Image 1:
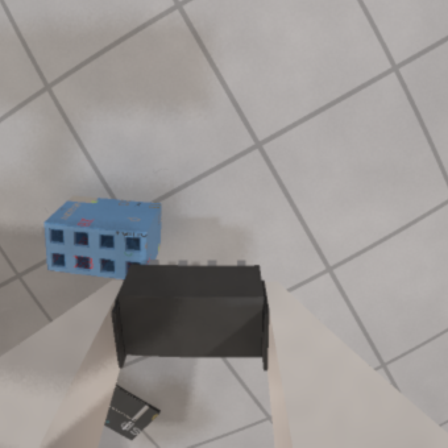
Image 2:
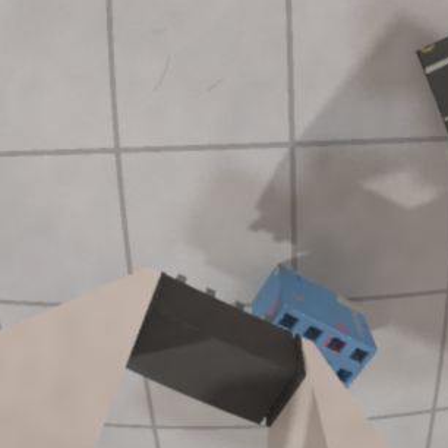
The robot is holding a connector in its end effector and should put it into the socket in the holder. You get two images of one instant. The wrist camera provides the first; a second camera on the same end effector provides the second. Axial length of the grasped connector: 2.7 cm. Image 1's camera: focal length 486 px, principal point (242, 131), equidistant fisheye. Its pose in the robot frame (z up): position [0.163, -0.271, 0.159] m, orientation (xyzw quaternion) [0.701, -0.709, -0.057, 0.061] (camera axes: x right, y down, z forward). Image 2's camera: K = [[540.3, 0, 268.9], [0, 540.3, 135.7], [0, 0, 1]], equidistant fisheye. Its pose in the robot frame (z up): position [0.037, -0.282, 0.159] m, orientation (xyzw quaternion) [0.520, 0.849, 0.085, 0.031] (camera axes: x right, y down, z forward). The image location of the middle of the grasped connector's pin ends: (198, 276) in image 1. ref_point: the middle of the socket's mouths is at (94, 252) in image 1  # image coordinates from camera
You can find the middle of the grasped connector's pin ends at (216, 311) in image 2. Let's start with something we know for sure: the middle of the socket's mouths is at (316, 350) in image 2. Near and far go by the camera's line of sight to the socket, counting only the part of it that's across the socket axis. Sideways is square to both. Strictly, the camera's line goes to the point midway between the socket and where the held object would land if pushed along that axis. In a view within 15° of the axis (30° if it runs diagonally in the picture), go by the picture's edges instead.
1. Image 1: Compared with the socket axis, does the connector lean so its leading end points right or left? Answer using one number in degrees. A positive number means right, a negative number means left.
-1
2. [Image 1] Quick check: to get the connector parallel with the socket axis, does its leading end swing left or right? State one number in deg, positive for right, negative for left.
+1
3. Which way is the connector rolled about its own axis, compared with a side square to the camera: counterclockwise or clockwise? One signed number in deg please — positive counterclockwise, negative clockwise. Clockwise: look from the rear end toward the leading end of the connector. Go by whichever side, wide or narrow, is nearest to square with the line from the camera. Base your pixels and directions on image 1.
+9
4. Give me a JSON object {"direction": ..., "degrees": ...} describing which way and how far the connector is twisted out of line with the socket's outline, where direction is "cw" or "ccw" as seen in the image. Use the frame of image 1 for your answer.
{"direction": "ccw", "degrees": 4}
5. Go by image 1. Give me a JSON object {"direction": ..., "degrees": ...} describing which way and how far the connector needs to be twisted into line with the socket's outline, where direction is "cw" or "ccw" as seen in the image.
{"direction": "cw", "degrees": 4}
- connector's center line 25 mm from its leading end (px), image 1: (191, 323)
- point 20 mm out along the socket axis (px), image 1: (74, 282)
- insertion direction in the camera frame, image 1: [-0.01, -0.17, 0.99]
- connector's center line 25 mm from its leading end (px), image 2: (209, 365)
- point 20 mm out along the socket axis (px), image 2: (325, 392)
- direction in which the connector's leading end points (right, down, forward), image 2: [-0.02, -0.17, 0.99]
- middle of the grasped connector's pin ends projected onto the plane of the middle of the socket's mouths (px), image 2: (218, 297)
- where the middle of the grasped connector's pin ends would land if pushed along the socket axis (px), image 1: (200, 265)
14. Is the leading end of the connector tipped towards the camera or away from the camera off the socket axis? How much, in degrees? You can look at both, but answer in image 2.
away, 1°
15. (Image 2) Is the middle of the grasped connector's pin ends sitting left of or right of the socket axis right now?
left
